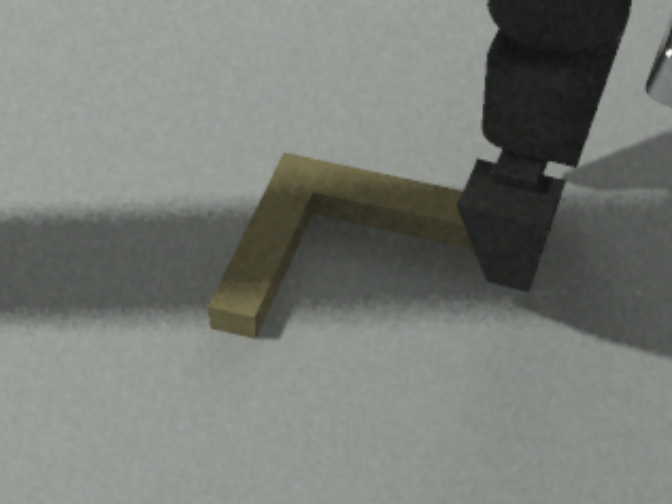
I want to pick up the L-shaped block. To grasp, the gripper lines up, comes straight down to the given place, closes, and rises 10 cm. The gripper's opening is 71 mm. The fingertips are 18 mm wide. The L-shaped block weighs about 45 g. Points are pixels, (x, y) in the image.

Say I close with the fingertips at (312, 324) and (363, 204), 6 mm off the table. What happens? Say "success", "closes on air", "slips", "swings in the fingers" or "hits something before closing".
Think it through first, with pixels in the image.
Way in: a finger hits the L-shaped block at (344, 185).
Answer: hits something before closing
